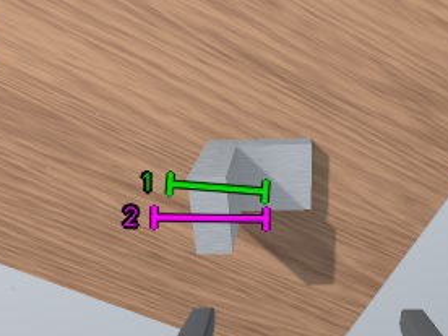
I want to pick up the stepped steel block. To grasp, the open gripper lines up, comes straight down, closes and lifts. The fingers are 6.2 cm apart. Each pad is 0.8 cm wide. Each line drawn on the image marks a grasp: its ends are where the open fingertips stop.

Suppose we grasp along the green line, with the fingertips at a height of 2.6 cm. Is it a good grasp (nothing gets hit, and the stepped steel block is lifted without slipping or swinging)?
Yes.
